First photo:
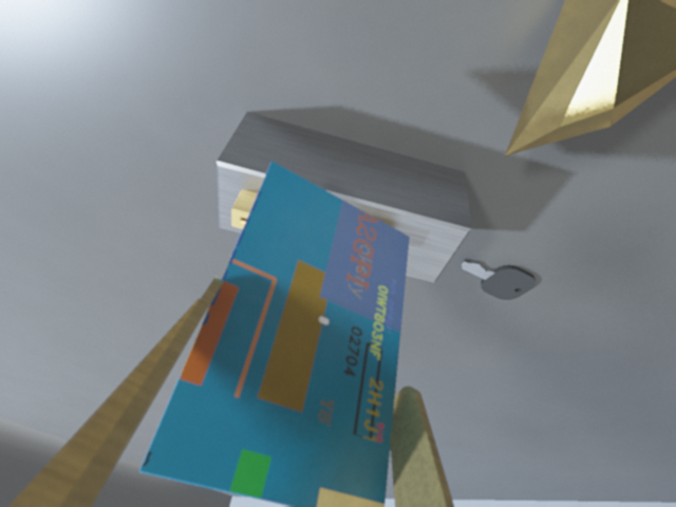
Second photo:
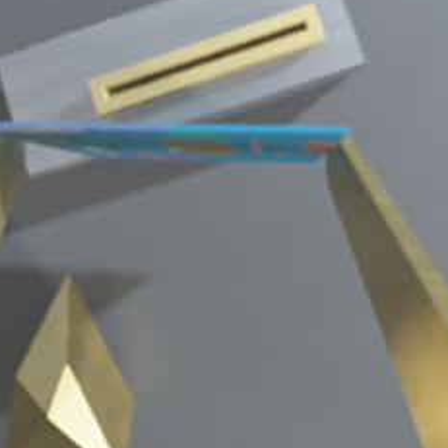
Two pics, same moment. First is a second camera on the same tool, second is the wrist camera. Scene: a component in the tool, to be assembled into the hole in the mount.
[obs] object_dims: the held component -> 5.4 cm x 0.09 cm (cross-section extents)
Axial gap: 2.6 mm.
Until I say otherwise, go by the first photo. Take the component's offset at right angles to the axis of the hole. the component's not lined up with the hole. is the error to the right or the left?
to the right

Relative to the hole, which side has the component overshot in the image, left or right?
Right

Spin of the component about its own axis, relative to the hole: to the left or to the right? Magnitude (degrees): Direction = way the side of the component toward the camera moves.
19 degrees right

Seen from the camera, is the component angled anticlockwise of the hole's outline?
No

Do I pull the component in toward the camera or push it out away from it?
Push it out away from the camera, 24.3 mm.

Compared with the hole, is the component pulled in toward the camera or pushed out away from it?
Pulled in

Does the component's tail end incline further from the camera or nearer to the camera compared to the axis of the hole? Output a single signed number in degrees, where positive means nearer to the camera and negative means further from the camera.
-6

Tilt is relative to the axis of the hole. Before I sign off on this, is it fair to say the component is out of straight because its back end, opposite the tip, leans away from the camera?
Yes

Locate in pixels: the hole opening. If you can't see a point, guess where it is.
[312, 238]

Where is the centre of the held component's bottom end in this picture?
[344, 201]

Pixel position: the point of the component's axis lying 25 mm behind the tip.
[330, 262]

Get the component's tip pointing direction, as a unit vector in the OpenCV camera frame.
[0.17, -0.79, 0.58]

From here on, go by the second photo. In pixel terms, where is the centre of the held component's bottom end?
[205, 159]

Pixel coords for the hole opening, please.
[204, 59]

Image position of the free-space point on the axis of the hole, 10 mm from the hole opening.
[201, 55]

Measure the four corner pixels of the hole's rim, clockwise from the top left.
[105, 89], [304, 20], [307, 29], [107, 97]

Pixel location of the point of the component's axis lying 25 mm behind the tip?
[194, 153]

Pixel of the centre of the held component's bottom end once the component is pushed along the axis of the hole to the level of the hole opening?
[206, 158]

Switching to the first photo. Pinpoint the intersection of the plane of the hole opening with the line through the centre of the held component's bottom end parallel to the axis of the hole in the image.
[345, 196]

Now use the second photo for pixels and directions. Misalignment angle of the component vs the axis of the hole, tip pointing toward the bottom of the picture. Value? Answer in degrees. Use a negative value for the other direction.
5
